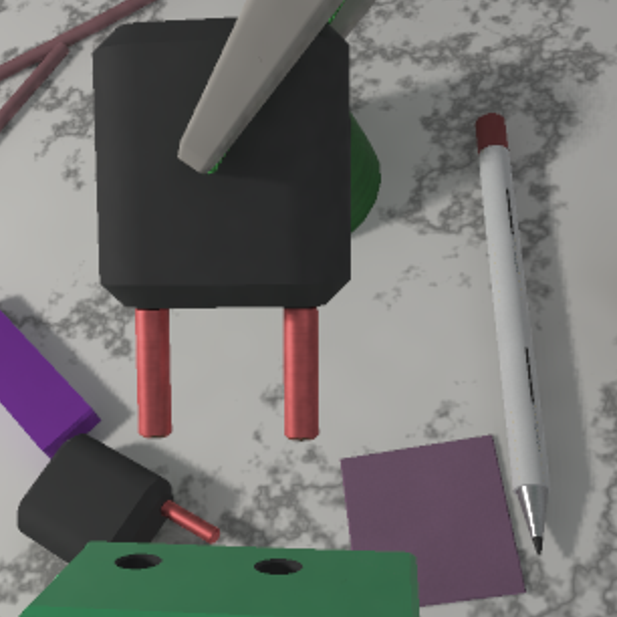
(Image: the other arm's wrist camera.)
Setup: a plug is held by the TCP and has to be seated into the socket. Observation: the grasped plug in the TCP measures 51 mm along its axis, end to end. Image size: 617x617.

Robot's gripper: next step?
Move the plug 3 mm to the left and 3 mm further from the camera. Then push it straight in.

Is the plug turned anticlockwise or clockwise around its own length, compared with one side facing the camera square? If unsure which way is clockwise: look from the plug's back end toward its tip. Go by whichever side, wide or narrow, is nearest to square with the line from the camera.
Clockwise

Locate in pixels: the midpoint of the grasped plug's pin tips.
(227, 437)

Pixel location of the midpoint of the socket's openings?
(207, 563)

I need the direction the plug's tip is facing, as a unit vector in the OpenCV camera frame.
[0.02, 0.99, 0.11]

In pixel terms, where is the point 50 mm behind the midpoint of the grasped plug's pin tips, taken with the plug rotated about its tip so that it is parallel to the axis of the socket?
(220, 36)

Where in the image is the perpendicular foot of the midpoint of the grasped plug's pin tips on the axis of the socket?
(204, 432)

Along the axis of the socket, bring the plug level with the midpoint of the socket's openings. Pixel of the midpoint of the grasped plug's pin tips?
(230, 571)
